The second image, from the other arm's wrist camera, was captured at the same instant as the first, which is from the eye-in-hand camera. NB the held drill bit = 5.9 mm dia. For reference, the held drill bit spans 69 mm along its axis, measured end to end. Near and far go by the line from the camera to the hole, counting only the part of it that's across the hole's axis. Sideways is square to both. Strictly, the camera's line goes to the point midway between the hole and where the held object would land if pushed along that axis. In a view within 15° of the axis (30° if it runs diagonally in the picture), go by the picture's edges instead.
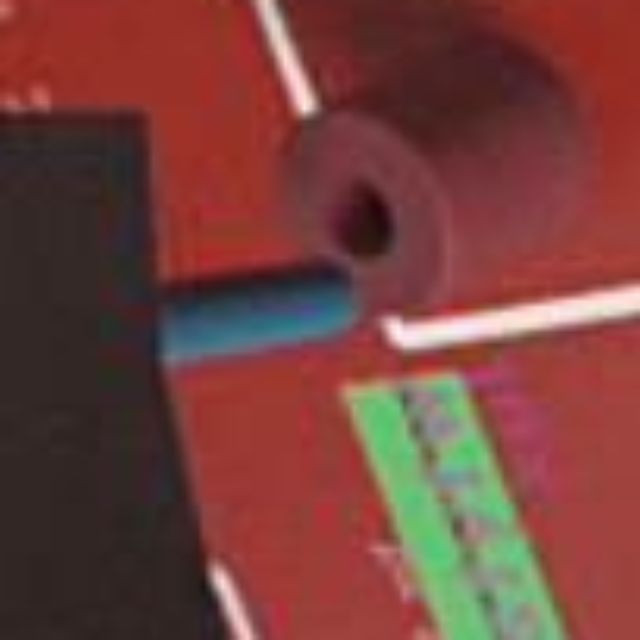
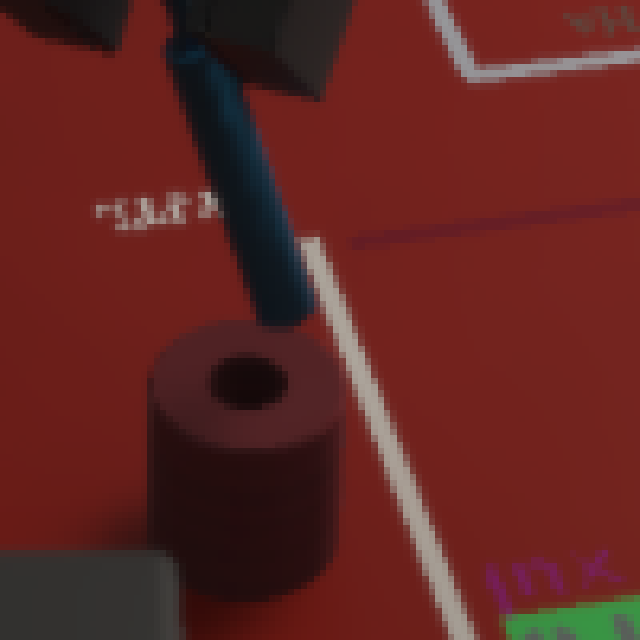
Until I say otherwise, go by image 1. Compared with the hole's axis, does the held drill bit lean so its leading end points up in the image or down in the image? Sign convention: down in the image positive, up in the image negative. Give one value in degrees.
13

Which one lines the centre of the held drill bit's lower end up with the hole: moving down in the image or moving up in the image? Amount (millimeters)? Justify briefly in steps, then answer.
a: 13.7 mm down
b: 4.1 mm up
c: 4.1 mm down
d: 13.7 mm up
Leading end at [329, 293], hole at [357, 217]
Gap along the axis ≈ 6.7 mm
Pushed straight in, it lands at [384, 260]
Its miss has a component of 51.4 px down in the image
Scale that way ≈ 12.48 px/mm
Offset = 51.4 / 12.48 = 4.1 mm
So: b

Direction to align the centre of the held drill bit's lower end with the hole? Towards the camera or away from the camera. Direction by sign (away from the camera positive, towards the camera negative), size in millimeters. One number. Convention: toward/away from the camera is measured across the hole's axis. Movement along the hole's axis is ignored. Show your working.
Image 1: leading end at [329, 293], hole at [357, 217]
Image 2: leading end at [288, 314], hole at [247, 382]
Let g be the gap along the axis, d the offset away from image 1's camera, and s the offset downward in image 1
s ≈ 4.1 mm
In image 1 it looks 4.7 mm out along the axis: 0.74 g + 0.68 d - 0.01 s = 4.7
In image 2 it looks 6.3 mm out along the axis: 0.74 g - 0.6 d + 0.31 s = 6.3
Solving: g = 6.6 mm, d = -0.2 mm
So: 0.2

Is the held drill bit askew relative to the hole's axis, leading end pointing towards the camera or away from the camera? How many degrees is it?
13° away
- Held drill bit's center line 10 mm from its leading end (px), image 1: [246, 307]
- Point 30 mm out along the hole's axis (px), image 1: [78, 370]
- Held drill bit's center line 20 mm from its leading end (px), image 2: [226, 139]
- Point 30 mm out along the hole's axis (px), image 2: [255, 128]
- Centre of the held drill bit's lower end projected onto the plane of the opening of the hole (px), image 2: [285, 368]
